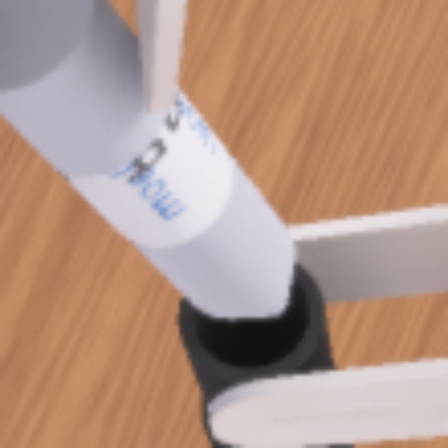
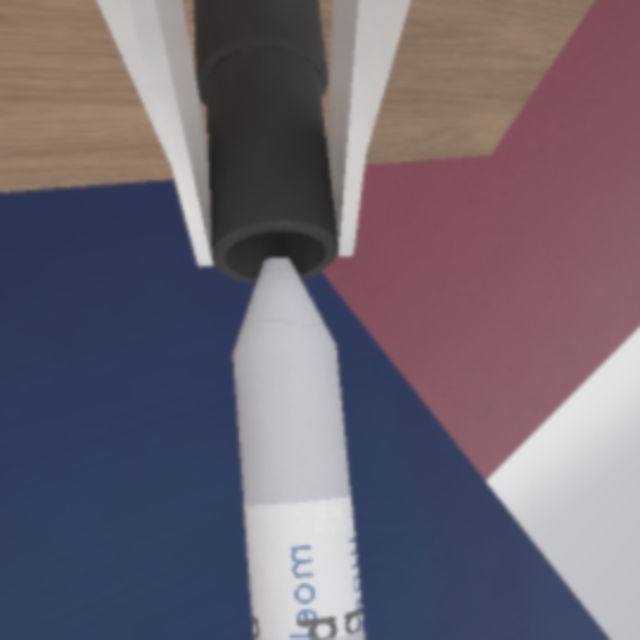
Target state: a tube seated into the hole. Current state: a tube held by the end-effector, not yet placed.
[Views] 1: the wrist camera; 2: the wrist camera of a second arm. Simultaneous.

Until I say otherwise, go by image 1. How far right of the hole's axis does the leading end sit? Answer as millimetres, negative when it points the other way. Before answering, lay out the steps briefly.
Leading end at [273, 302], hole at [250, 313]
Gap along the axis ≈ 2.6 mm
Pushed straight in, it lands at [275, 311]
Its miss has a component of 24.6 px right
Scale that way ≈ 7.57 px/mm
Offset = 24.6 / 7.57 = 3.2 mm
Final answer: +3.2
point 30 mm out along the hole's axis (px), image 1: [222, 204]
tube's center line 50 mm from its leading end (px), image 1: [111, 122]
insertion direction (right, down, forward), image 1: [0.22, 0.50, 0.84]
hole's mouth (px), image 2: [275, 256]
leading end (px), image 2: [276, 261]
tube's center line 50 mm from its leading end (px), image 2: [306, 612]
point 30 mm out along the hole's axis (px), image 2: [290, 446]
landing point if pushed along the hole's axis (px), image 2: [275, 246]

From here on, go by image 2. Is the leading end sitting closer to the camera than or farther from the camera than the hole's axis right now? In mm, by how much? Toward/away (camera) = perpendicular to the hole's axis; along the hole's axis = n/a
closer, 3.3 mm
